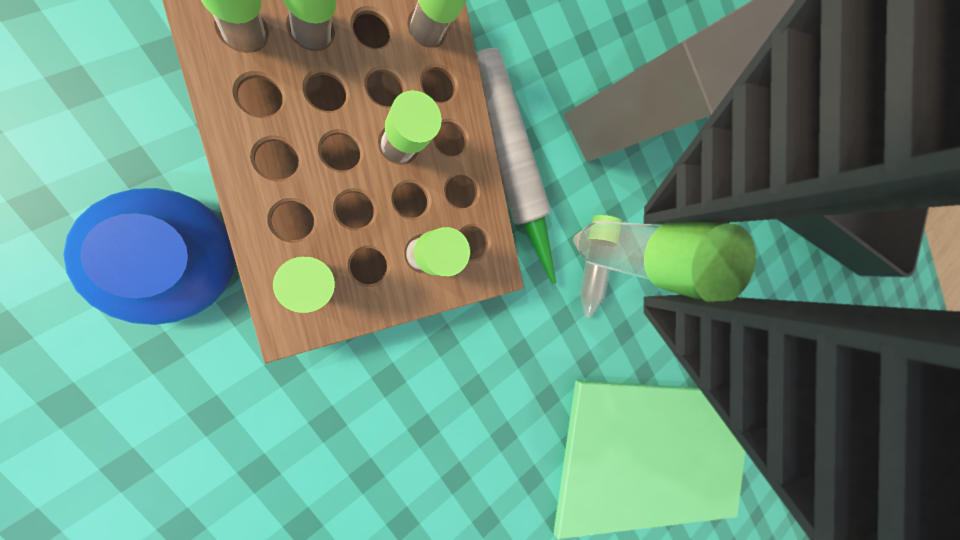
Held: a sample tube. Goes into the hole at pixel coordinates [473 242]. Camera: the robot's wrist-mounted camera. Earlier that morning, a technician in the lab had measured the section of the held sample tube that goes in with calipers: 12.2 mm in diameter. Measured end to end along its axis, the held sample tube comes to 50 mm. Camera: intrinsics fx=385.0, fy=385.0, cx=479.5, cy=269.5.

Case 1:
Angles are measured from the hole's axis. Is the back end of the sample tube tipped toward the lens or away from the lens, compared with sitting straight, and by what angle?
Toward the lens, 6°

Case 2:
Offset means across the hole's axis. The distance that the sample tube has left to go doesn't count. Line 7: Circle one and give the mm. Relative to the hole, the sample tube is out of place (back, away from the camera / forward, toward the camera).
Back, away from the camera, 17.2 mm

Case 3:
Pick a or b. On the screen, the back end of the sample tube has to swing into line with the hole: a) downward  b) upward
b

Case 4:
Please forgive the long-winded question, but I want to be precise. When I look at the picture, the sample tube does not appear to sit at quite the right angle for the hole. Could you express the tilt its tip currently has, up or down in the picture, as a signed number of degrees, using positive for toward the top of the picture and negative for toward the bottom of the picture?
+8°

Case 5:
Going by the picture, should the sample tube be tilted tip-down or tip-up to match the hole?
tip-down

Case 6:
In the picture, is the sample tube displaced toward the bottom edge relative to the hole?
Yes
